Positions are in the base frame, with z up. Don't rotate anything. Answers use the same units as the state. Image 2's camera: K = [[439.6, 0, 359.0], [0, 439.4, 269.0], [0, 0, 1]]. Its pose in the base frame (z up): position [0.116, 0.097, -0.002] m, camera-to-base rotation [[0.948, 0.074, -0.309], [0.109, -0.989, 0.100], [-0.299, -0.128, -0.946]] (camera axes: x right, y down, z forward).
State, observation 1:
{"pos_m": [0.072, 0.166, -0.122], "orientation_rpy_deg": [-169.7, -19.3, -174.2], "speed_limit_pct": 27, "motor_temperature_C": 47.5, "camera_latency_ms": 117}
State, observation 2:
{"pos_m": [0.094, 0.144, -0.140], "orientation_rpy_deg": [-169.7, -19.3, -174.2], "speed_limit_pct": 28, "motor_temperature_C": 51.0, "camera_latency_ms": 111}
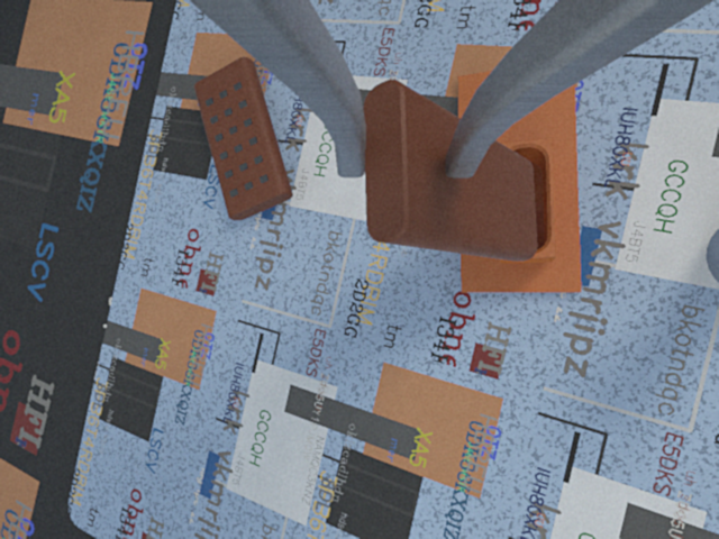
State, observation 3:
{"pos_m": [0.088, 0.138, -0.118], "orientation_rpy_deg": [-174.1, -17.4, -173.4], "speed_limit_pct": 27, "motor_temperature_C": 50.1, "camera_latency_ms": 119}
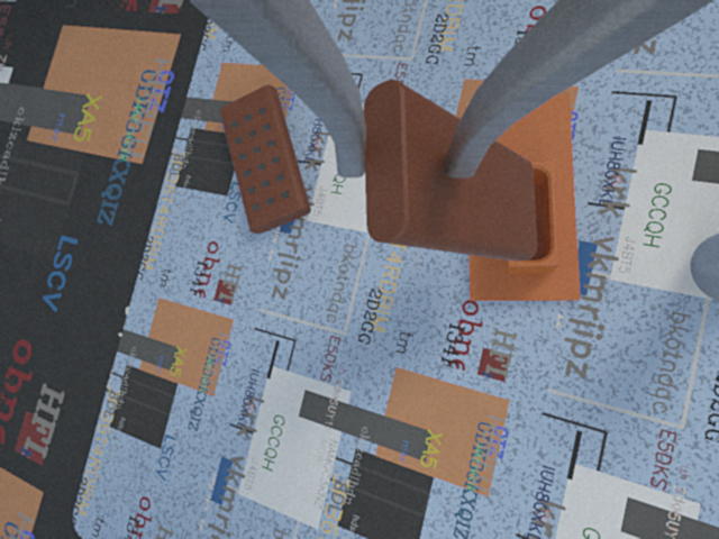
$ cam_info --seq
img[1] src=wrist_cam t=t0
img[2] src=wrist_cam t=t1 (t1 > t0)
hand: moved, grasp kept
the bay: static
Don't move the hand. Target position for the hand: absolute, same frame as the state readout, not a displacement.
[0.088, 0.138, -0.118]
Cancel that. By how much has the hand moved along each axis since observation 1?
[0.016, -0.028, 0.004]
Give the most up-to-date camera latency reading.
119 ms
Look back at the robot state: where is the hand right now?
[0.088, 0.138, -0.118]
